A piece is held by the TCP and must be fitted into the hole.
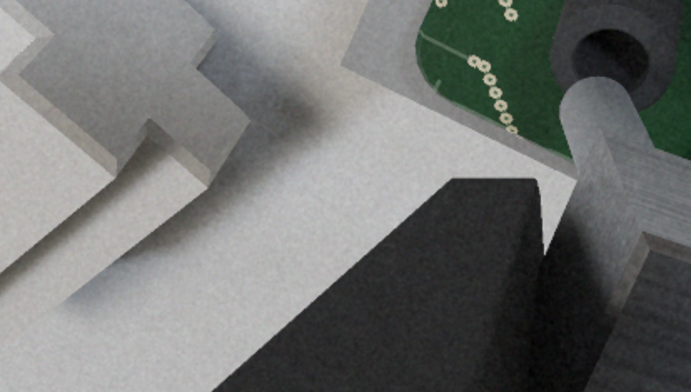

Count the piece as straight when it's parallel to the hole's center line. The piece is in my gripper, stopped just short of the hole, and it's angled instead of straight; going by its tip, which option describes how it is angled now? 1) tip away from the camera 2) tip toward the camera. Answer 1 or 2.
1
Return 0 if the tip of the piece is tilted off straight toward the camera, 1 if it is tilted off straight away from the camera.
1
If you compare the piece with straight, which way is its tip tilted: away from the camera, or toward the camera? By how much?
Away from the camera, 14 degrees
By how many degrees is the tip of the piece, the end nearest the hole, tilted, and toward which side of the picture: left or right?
12° to the left
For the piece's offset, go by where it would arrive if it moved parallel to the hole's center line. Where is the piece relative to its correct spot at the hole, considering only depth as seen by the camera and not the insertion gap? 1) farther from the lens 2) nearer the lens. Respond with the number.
1
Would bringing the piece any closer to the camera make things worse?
No
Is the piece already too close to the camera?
No
